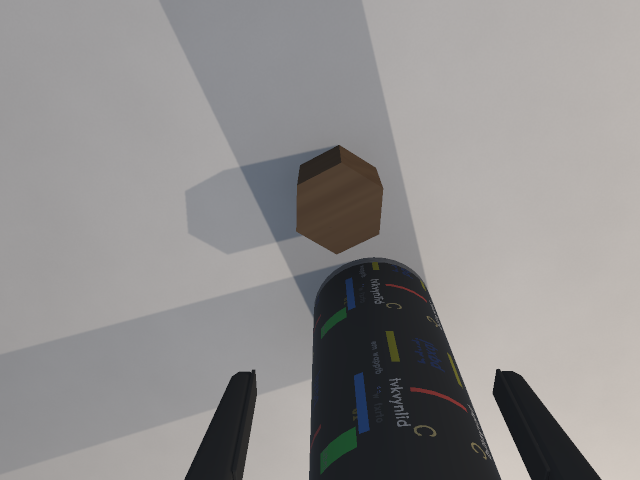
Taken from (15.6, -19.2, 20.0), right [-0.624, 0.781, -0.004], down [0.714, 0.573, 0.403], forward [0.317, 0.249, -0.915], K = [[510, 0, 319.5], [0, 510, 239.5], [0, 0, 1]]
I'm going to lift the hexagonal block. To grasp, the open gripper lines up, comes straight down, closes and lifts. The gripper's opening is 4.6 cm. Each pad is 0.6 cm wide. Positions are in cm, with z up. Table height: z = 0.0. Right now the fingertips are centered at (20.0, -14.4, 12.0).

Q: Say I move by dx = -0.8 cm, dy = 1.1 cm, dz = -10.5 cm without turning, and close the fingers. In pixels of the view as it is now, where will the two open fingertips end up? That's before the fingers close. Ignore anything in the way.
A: (323, 202) and (444, 202)

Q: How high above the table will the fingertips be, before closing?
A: 1.5 cm

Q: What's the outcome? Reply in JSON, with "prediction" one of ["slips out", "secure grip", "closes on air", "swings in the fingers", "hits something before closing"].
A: {"prediction": "hits something before closing"}
